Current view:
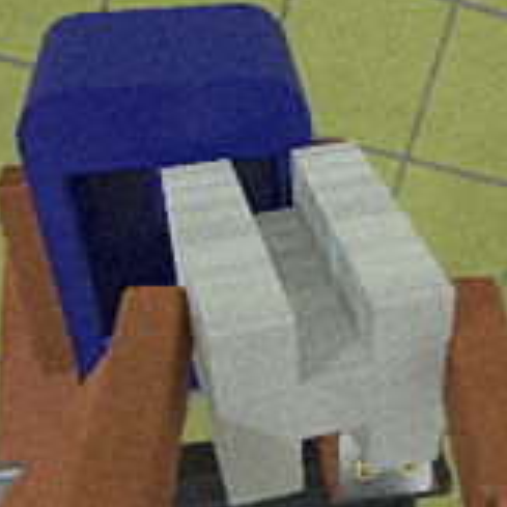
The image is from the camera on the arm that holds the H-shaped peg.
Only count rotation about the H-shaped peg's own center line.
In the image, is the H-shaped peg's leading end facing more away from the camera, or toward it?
Away
